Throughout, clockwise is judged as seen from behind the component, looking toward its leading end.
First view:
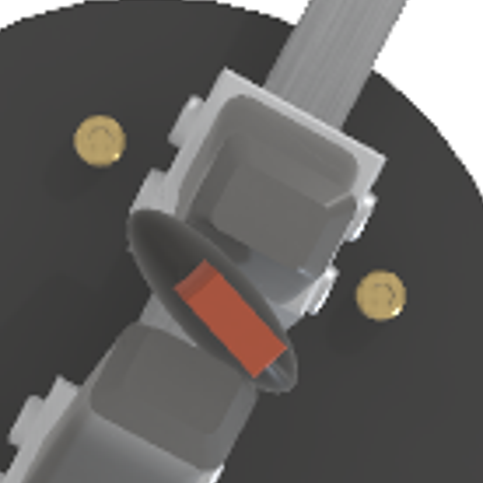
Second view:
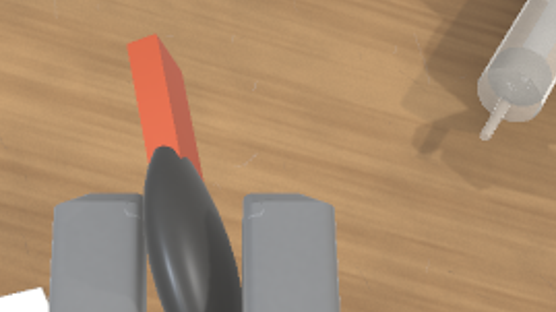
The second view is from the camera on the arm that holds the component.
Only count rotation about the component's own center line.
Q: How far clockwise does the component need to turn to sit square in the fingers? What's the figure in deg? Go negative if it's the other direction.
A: 19
